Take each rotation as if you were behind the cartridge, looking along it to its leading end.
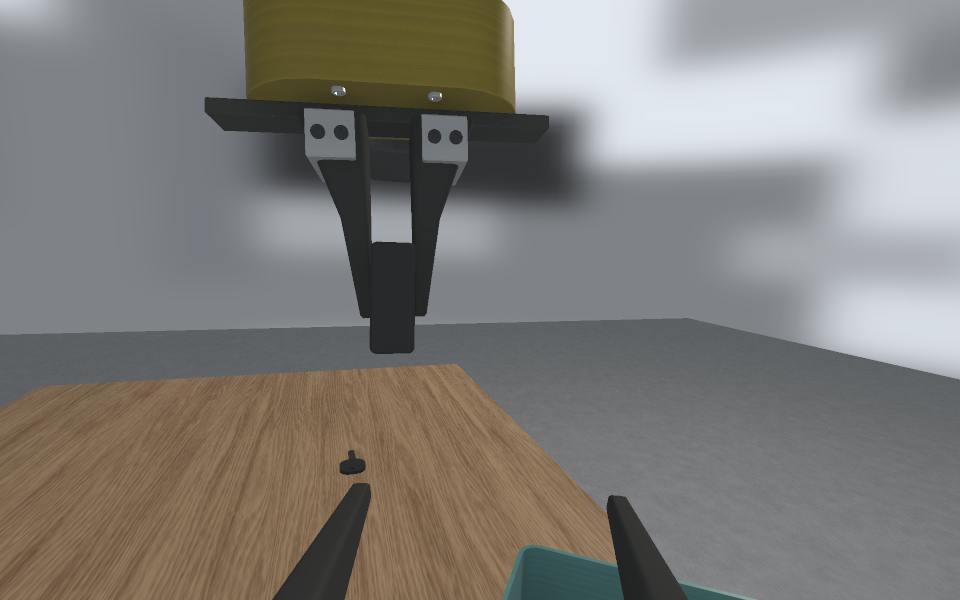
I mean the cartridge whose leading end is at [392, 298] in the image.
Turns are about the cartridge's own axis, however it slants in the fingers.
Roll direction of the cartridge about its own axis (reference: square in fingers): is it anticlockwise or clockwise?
Anticlockwise

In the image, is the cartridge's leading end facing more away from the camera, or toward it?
Toward
